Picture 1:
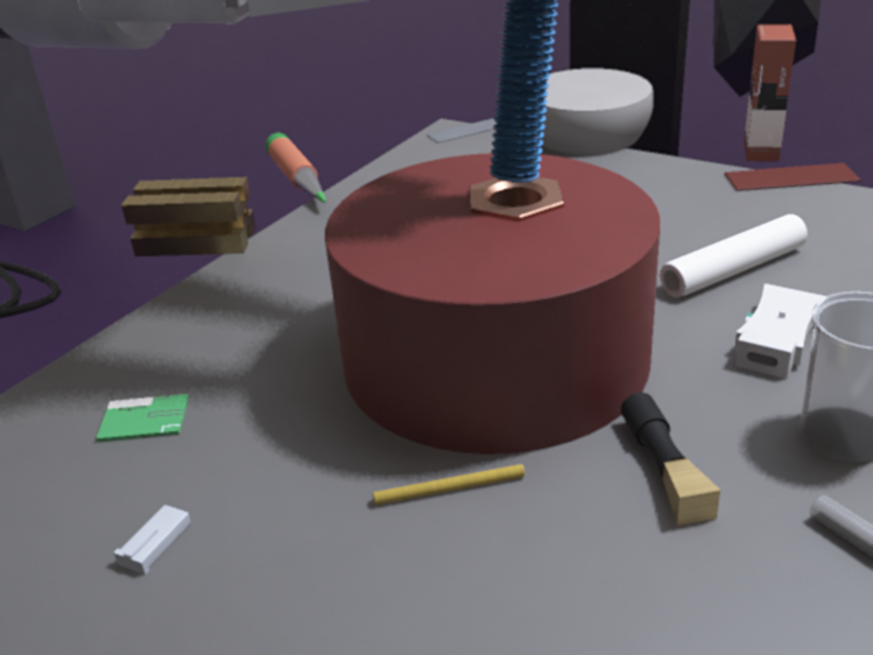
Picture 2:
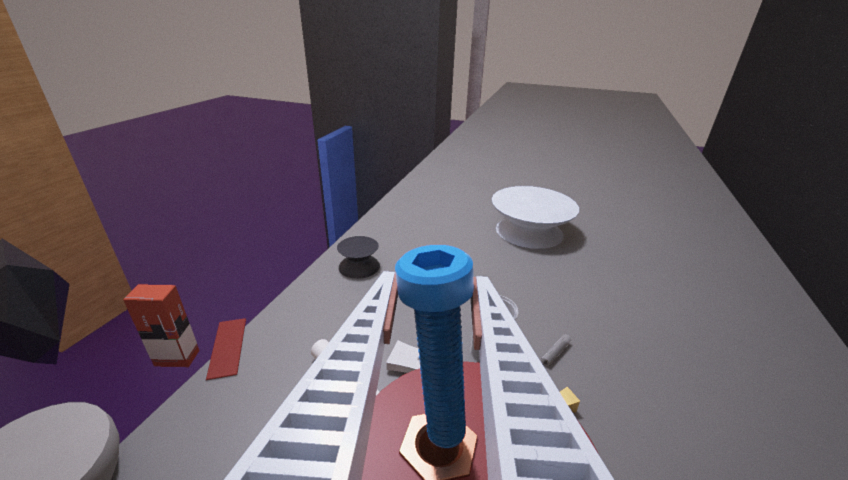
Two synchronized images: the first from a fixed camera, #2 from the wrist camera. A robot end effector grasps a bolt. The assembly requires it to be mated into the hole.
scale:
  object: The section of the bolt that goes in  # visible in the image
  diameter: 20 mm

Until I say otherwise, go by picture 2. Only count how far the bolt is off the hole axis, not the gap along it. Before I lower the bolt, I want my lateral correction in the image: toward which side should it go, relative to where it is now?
The left.

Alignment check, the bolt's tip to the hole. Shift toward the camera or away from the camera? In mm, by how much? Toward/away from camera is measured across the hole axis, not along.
toward, 0.6 mm

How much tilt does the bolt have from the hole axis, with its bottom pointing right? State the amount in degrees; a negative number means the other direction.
7

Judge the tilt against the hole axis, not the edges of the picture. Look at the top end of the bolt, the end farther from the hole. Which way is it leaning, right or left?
Left

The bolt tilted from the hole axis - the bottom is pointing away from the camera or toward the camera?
toward

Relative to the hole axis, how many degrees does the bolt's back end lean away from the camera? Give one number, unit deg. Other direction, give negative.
5

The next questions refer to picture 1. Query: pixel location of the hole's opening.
[515, 193]

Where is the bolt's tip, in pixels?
[514, 175]

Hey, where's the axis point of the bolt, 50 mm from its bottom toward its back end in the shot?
[526, 44]

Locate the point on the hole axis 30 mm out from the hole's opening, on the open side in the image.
[513, 121]

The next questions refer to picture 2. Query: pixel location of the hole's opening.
[439, 442]

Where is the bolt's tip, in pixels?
[446, 431]

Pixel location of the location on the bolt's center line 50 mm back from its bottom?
[440, 353]

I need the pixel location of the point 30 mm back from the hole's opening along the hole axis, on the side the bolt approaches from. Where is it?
[442, 405]

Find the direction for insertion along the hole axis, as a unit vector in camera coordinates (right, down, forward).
[-0.02, 0.85, 0.52]

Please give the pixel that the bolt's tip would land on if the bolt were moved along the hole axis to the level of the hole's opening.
[445, 442]

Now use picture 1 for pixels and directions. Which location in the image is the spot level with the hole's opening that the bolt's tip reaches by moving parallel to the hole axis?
[514, 197]

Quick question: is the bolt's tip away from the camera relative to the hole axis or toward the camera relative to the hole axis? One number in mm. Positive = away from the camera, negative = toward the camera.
-3.4

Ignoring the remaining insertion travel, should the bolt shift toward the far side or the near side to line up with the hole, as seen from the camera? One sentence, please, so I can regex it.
It should shift toward the far side.
